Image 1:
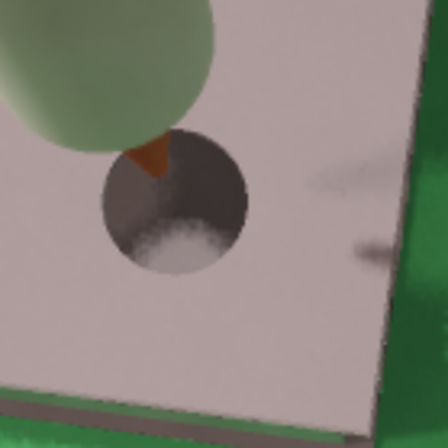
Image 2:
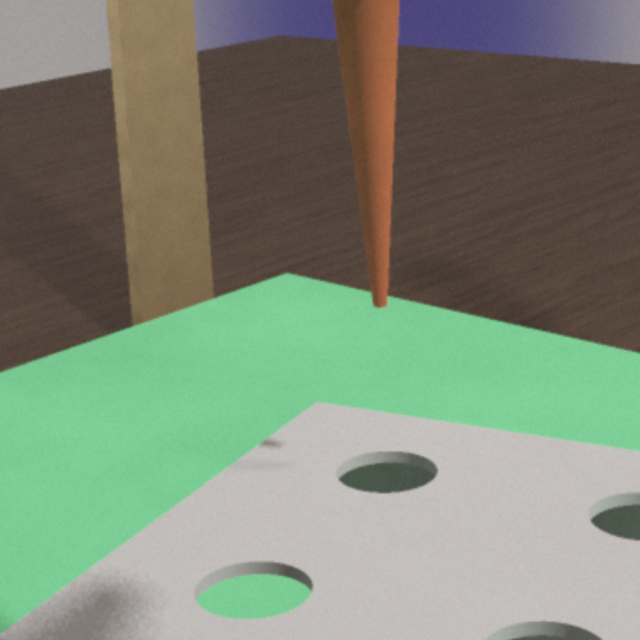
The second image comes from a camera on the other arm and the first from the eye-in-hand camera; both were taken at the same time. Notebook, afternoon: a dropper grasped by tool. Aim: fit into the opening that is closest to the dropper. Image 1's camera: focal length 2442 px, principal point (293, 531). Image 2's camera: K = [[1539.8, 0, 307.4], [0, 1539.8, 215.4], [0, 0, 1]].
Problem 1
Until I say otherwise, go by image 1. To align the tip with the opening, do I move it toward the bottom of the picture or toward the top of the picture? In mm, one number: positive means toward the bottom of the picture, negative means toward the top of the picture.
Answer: -1.0
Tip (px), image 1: (156, 166)
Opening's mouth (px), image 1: (174, 202)
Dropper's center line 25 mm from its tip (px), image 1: (132, 111)
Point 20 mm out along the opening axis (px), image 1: (158, 166)
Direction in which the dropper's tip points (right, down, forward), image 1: [0.02, 0.03, 1.00]
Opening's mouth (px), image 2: (386, 471)
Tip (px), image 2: (380, 305)
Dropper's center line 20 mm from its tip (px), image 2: (373, 170)
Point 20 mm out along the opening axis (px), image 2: (381, 342)
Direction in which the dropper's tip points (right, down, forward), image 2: [0.06, 0.97, 0.25]
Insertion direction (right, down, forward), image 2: [0.05, 0.97, 0.25]
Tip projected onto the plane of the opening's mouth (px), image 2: (386, 468)
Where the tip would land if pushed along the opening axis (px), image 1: (177, 211)
